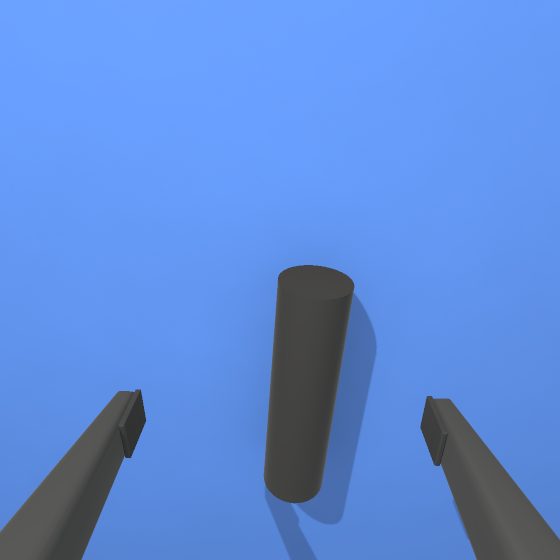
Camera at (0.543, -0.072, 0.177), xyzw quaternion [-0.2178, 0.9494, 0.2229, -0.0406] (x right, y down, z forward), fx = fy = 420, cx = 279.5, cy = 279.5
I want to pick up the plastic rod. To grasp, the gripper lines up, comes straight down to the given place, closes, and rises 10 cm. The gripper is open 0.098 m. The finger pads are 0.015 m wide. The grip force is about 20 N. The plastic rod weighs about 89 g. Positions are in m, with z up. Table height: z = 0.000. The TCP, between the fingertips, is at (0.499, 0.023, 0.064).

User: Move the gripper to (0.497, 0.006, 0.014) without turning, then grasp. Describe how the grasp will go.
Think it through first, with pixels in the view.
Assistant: Open fingertips: (194, 300) and (416, 305)
Their height above the table: 0.014 m
Way in: clear.
The fingers overlap it by 0.018 m from their tips.
Width at the pads: 0.032 m
Once gripped, the pads press on it head-on.
Weight: about 89 g
Center of mass: (303, 391), 0.048 m horizontally from the middle of where it's gripped
The pads can hold that.
Answer: It's held firmly, and lifts cleanly.

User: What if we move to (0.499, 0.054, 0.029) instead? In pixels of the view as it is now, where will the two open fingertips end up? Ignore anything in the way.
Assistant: (147, 396) and (362, 401)

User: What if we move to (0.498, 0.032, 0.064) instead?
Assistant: (139, 421) and (412, 427)

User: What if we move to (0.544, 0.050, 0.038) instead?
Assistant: (41, 367) and (277, 372)

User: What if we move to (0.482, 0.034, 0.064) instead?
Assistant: (180, 439) and (446, 446)

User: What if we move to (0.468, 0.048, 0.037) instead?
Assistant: (213, 423) and (433, 428)

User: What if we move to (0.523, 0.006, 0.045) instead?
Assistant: (110, 312) and (378, 318)

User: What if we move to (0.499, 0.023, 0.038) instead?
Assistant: (163, 359) and (404, 365)

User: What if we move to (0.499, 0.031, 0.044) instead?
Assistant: (154, 381) and (398, 387)
